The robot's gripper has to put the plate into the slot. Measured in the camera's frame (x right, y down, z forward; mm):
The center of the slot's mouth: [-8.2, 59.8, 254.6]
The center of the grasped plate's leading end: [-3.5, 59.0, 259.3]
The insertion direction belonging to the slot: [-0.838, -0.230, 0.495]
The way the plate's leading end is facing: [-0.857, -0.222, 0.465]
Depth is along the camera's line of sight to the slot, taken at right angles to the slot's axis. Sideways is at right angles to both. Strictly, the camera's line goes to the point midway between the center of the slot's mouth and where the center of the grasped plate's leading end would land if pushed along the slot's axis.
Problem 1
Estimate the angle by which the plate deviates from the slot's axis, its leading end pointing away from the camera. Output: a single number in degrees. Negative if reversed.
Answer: -1.7
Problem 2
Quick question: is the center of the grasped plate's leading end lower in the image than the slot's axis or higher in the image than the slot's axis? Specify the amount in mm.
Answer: Higher, 3.5 mm
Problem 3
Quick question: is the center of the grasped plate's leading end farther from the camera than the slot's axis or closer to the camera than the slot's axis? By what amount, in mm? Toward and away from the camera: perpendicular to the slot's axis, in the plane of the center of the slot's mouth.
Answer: Farther, 5.5 mm
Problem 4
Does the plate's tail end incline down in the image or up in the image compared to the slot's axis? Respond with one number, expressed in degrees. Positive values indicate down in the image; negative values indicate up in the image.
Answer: -1.2
